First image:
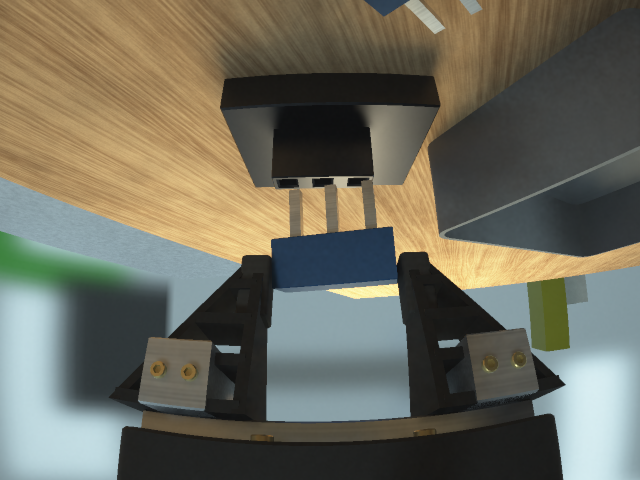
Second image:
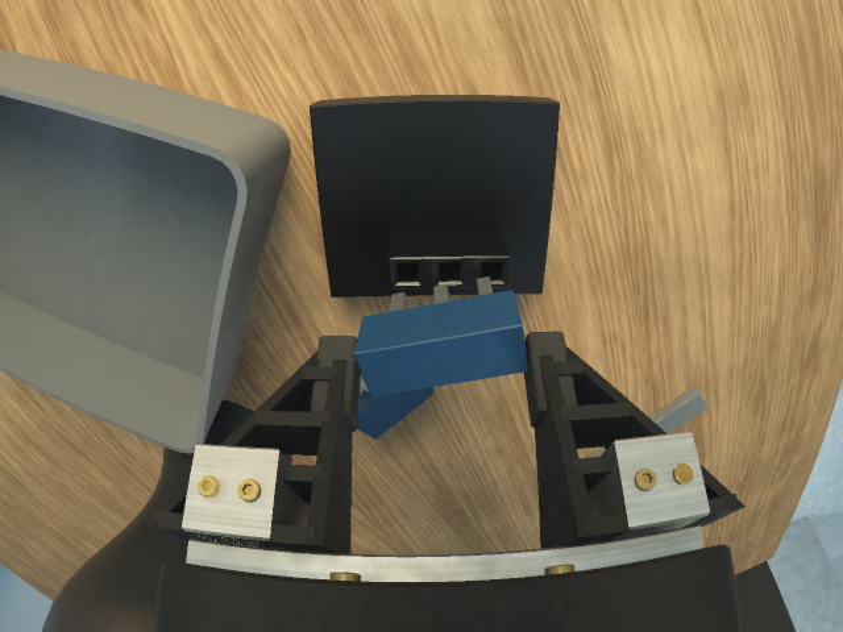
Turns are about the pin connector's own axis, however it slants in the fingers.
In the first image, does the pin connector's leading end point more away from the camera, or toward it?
Away
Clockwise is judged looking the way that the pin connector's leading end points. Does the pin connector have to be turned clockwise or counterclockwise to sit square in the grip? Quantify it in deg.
Clockwise, 12°
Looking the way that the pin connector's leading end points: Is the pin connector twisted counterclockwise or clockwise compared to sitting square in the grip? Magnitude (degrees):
Counterclockwise, 12°
